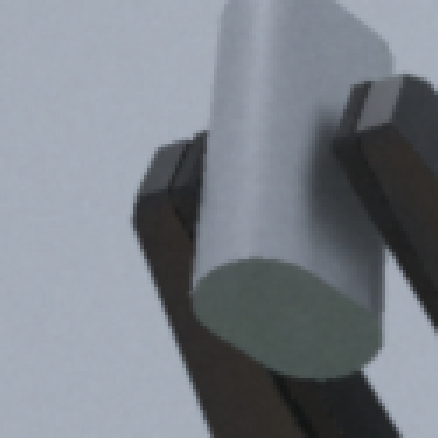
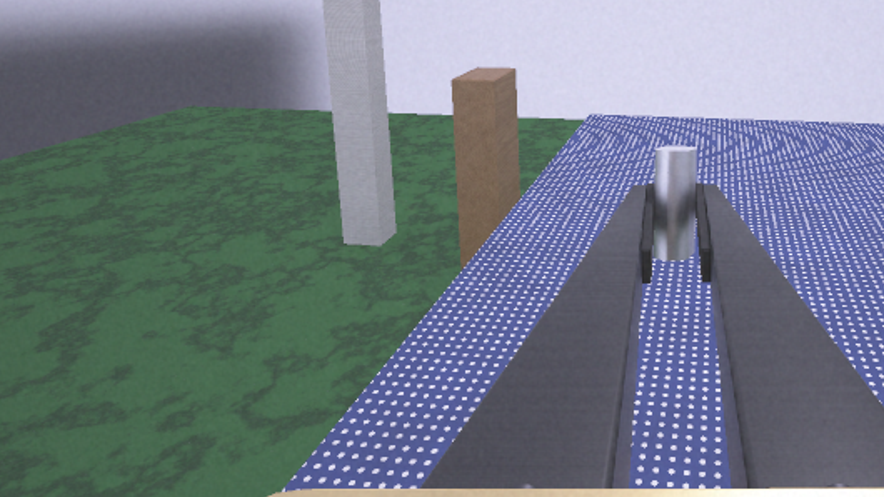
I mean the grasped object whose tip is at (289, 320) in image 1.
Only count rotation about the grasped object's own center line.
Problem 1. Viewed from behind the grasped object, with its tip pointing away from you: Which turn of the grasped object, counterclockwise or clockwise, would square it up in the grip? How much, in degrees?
16° counterclockwise
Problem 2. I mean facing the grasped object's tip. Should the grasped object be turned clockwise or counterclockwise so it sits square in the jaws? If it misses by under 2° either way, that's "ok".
Clockwise
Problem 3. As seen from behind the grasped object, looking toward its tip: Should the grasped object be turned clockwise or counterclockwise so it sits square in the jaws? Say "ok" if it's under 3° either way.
Counterclockwise
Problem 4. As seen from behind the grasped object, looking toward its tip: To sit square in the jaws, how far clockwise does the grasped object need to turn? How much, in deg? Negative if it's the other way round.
-16
